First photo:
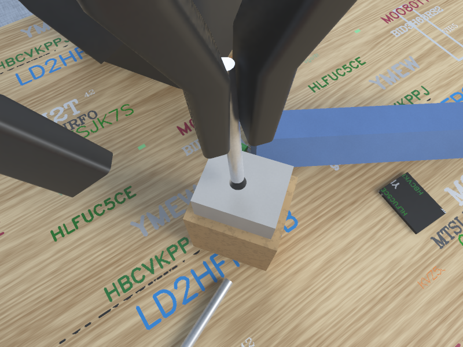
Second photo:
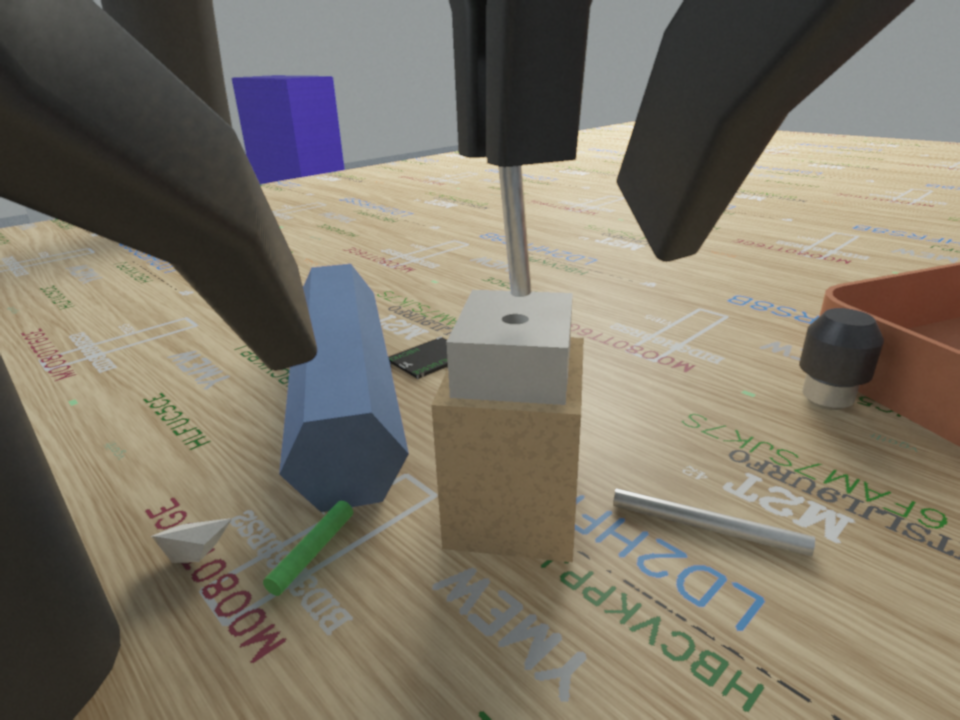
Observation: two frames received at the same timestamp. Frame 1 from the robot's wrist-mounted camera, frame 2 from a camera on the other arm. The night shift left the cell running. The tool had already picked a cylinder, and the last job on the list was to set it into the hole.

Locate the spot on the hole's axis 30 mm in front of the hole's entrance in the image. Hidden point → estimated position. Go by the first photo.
(239, 143)
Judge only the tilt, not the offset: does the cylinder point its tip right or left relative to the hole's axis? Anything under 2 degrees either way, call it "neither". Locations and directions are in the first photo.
Right
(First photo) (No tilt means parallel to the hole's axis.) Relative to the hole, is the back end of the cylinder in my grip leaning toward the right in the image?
No
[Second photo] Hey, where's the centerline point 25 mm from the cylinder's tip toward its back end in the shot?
(512, 194)
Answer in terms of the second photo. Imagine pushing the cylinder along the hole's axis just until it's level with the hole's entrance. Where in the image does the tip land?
(521, 319)
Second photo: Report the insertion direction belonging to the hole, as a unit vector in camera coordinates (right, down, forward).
[0.03, 0.89, 0.46]
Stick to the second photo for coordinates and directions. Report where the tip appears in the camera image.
(521, 292)
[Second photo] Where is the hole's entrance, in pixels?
(515, 319)
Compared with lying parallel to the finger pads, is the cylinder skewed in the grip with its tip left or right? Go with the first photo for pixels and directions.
Right
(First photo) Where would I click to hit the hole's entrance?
(237, 182)
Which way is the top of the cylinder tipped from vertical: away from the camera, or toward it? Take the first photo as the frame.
away
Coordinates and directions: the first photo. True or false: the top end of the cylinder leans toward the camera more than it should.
False
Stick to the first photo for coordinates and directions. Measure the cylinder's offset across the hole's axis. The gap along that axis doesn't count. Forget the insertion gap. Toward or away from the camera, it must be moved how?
Away from the camera
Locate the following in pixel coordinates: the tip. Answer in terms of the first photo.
(237, 177)
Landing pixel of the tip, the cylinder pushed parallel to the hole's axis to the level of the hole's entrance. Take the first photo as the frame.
(236, 185)
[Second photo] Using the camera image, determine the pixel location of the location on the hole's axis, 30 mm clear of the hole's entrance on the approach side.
(515, 201)
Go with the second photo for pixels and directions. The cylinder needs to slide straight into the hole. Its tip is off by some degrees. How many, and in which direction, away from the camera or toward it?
6 degrees, away from the camera.
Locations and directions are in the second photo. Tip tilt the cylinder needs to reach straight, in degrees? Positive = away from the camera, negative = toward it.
-6°
